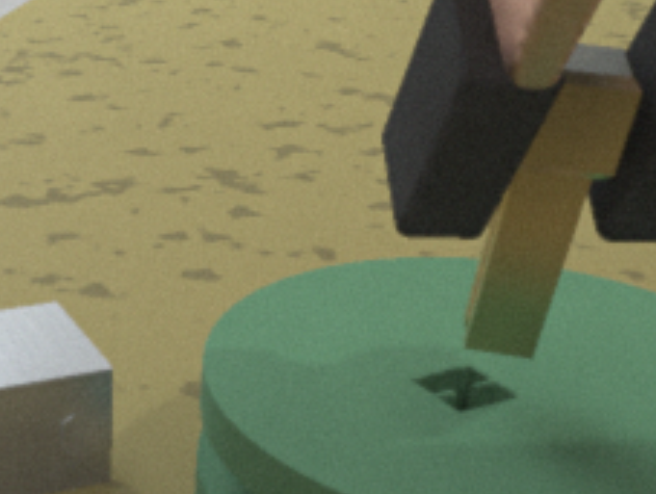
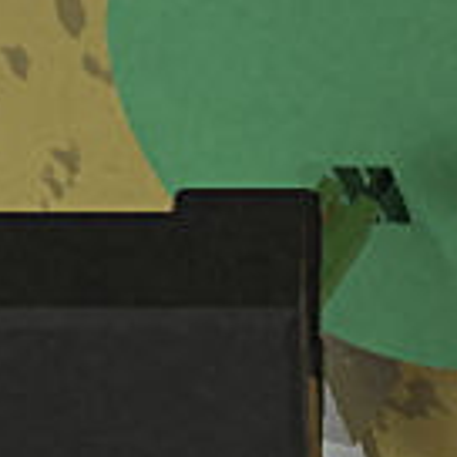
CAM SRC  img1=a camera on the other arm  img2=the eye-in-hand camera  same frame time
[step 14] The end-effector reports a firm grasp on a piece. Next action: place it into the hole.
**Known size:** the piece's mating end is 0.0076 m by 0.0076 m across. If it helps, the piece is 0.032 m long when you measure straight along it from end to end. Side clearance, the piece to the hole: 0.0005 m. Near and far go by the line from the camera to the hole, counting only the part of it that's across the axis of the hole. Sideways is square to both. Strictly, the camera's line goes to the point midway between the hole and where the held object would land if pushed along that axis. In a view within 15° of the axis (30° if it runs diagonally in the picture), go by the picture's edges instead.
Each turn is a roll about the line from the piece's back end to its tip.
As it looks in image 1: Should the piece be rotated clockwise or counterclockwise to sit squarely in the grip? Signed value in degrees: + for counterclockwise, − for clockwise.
15
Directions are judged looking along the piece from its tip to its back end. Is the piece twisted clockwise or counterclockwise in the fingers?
counterclockwise
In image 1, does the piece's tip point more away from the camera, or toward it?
away
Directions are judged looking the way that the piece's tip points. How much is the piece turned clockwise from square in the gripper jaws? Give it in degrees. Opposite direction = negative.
15
